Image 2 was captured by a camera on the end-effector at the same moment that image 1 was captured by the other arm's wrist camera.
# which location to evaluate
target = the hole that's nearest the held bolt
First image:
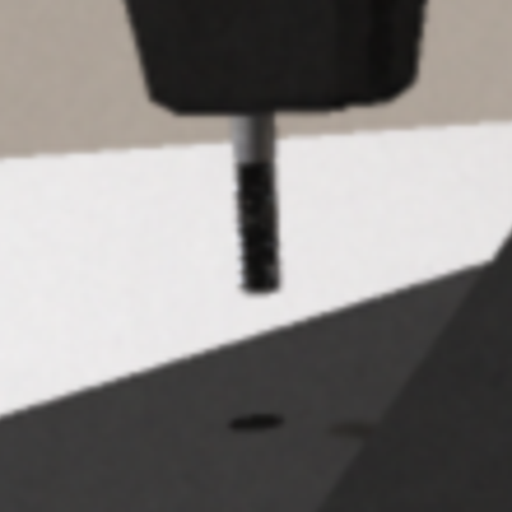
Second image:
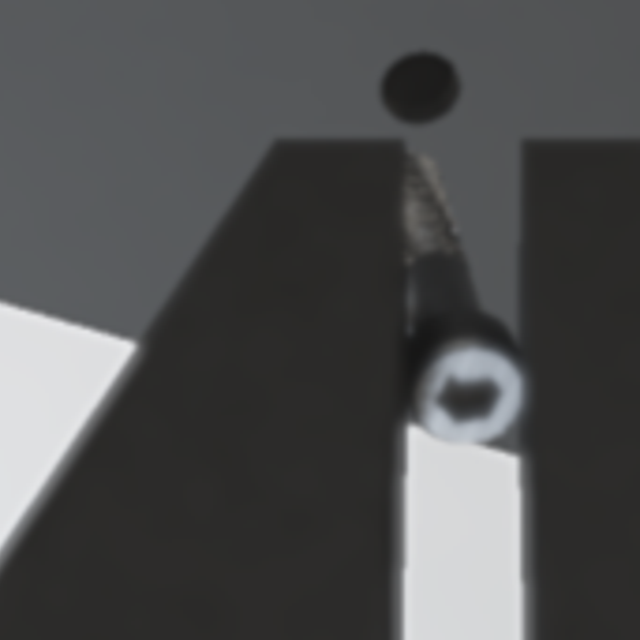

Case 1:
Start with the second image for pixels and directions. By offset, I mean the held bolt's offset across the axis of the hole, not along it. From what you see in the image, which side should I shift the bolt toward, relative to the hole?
The right

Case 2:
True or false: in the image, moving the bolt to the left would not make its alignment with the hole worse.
False

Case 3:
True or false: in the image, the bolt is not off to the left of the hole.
False

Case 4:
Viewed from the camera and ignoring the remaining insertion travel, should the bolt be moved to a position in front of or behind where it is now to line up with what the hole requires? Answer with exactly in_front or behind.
behind

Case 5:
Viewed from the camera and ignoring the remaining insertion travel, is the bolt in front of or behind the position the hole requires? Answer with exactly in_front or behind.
in_front

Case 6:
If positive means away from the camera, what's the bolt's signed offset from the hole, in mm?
-0.7 mm

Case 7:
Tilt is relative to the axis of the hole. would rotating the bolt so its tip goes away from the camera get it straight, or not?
no

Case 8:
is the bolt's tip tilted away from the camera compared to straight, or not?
yes

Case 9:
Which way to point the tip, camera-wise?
Toward the camera.
